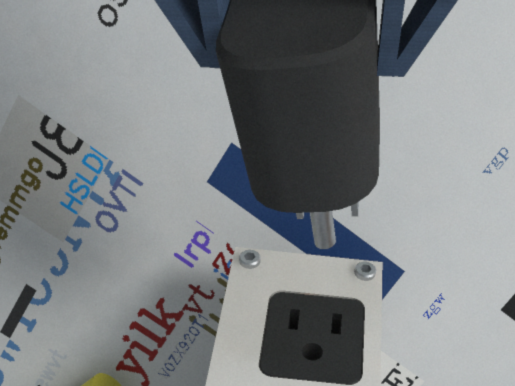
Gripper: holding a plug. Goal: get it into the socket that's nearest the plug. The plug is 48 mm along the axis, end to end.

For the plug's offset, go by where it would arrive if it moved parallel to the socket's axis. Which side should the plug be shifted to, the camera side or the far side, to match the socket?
The far side, 0.9 mm.
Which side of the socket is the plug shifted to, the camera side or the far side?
The camera side, 0.9 mm.
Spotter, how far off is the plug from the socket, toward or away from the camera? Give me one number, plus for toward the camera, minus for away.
+0.9 mm
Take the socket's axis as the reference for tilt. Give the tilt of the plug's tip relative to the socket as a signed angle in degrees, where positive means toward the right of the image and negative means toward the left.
+11°
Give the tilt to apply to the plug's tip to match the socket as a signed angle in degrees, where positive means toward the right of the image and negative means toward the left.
-11°
